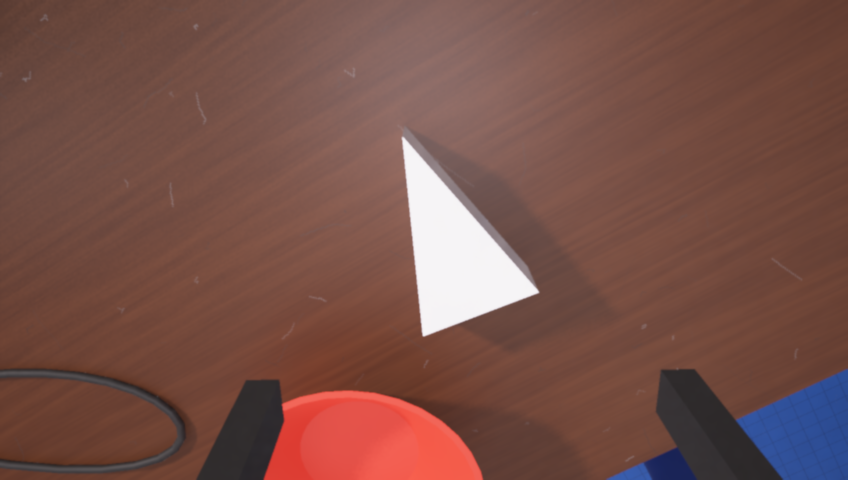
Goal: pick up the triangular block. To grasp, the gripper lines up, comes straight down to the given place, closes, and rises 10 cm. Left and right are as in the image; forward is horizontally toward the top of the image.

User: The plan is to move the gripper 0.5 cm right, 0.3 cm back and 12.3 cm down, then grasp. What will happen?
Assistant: It's held firmly, and lifts cleanly.
